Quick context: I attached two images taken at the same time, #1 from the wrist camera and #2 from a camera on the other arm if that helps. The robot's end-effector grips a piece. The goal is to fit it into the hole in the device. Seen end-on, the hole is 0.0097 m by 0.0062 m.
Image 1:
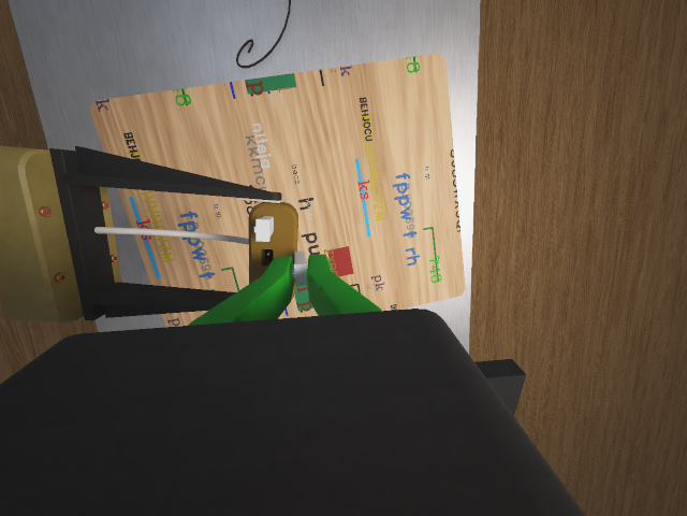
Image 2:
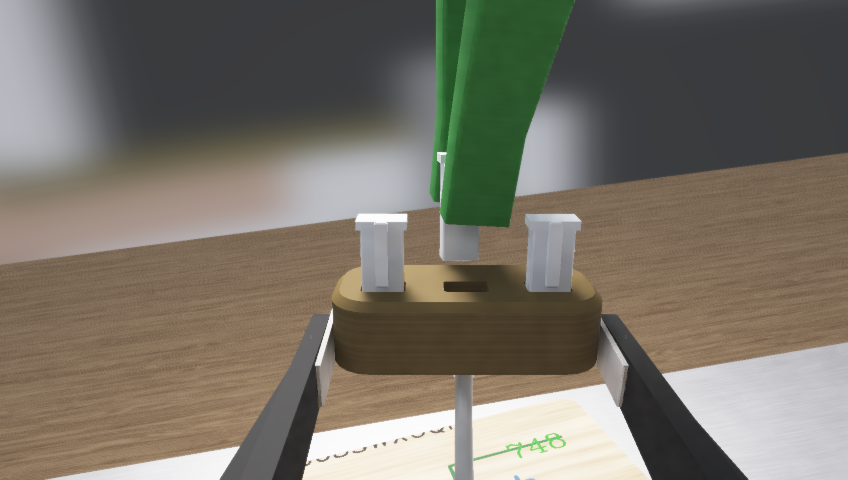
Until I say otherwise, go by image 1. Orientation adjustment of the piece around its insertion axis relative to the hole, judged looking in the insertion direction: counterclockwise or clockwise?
clockwise
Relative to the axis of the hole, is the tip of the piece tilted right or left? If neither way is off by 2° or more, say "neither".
left
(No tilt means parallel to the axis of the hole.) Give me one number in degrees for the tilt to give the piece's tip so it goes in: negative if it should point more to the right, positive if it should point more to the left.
-3°
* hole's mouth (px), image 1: (267, 257)
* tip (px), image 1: (300, 258)
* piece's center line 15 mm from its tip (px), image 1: (300, 267)
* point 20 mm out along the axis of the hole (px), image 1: (261, 269)
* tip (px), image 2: (458, 258)
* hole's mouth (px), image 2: (465, 286)
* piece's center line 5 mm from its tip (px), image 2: (459, 238)
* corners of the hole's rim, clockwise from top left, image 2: (443, 281), (486, 281), (489, 291), (444, 291)
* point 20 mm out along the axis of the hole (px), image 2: (467, 197)
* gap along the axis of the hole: 0.0003 m
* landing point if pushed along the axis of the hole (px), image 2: (458, 259)
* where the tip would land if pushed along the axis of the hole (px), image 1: (300, 258)
